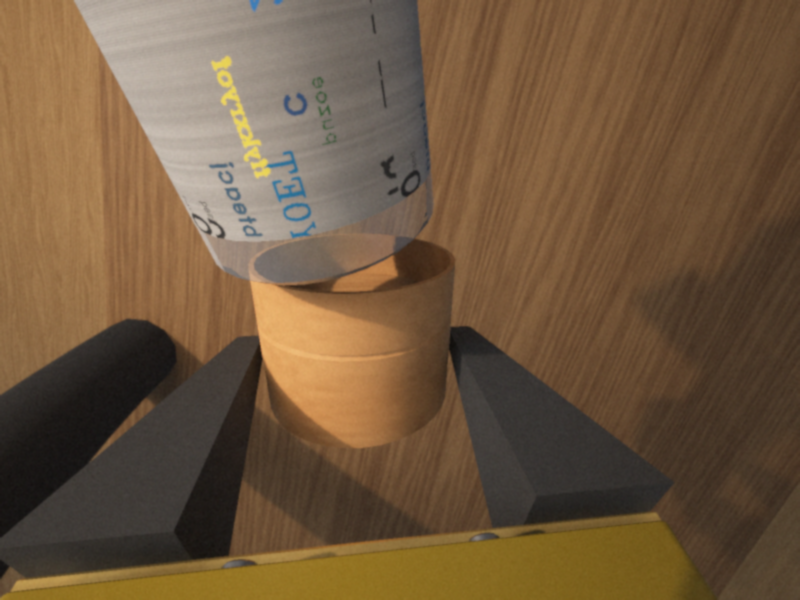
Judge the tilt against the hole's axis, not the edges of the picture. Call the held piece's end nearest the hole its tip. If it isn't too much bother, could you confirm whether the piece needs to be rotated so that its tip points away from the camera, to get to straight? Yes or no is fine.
No
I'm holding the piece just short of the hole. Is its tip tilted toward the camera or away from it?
Away from the camera.
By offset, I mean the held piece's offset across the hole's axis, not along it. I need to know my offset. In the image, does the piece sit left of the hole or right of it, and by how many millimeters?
Left of it, 6.4 mm
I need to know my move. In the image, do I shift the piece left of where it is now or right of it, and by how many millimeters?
Right of it, 6.4 mm
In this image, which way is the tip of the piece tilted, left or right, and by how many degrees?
Right, 11 degrees
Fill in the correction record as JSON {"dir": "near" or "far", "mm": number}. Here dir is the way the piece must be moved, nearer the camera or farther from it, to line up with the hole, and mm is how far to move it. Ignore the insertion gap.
{"dir": "far", "mm": 14.7}
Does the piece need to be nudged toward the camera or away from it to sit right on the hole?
Away from it
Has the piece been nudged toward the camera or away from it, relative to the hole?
Toward it
